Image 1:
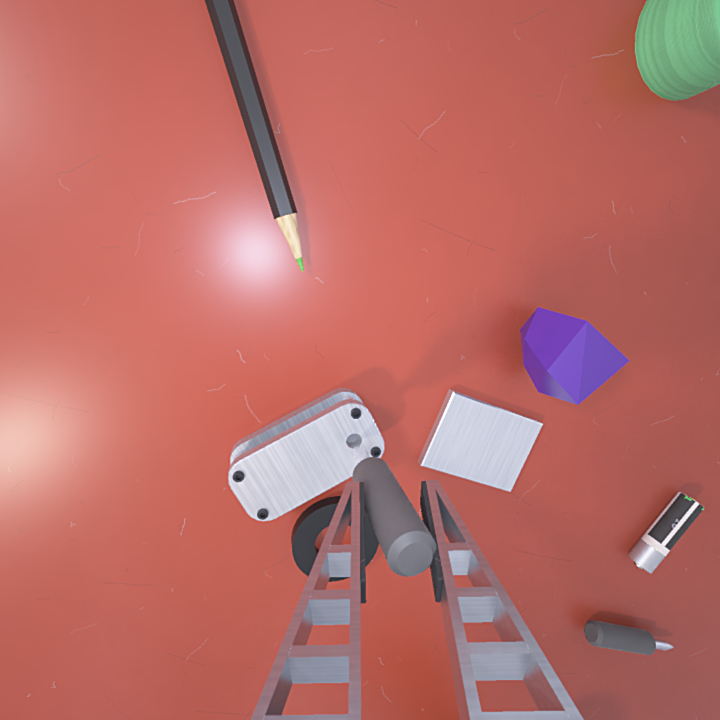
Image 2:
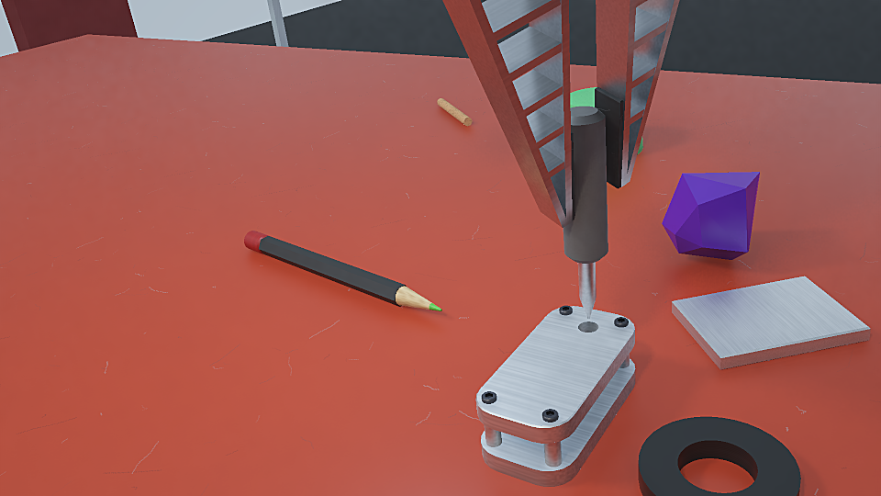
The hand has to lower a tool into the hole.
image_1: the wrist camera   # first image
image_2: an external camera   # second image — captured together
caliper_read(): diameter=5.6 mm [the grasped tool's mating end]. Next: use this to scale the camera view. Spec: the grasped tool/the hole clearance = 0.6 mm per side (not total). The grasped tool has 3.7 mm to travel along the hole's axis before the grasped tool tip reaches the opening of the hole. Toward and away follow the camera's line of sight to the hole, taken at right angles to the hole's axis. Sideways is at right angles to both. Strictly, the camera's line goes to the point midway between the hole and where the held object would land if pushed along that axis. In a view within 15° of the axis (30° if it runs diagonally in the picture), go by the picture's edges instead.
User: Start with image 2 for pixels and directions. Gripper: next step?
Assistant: It's lined up and straight, so guide it straight in.
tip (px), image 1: x=355, y=445
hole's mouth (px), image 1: x=354, y=440
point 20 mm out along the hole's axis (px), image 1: x=365, y=462
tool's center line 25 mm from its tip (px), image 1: x=370, y=474
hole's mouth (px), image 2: x=588, y=327
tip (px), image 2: x=588, y=318
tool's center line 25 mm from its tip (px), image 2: x=586, y=252
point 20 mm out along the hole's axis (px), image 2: x=586, y=275
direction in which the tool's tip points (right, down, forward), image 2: [0.11, 0.89, 0.44]
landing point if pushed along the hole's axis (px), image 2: x=589, y=327
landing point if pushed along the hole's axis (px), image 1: x=354, y=441
